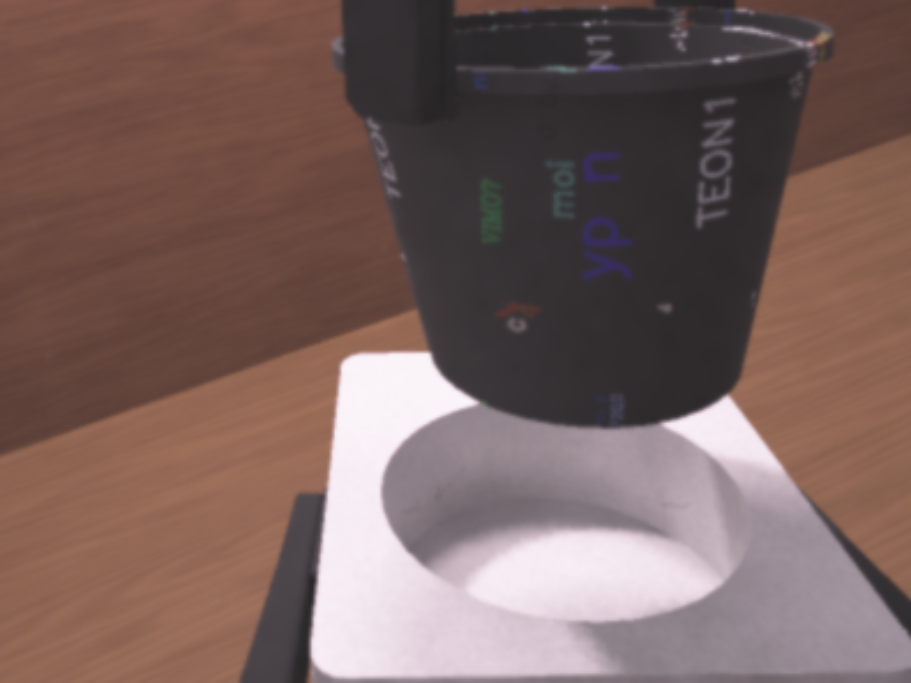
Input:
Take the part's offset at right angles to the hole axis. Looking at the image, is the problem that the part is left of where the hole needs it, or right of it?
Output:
It's right of it.
